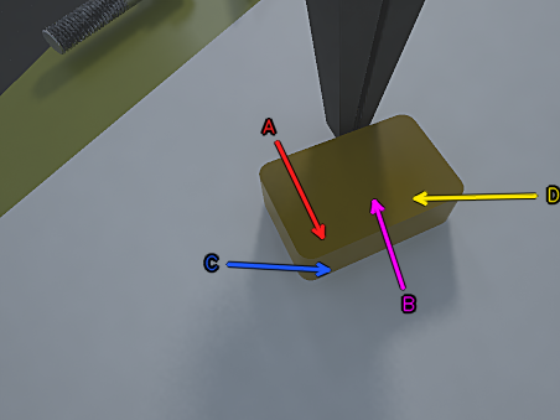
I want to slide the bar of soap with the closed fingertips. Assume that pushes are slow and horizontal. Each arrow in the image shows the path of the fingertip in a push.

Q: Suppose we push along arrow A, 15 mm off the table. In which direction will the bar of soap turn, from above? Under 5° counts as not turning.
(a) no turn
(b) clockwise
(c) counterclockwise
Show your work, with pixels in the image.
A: The push goes from (277, 142) to (322, 237).
In the image, it goes mostly down.
The center of mass is at (358, 194).
The push's line passes left of the center of mass.
Pushing down, left of the center of mass, turns it counterclockwise.
Answer: c
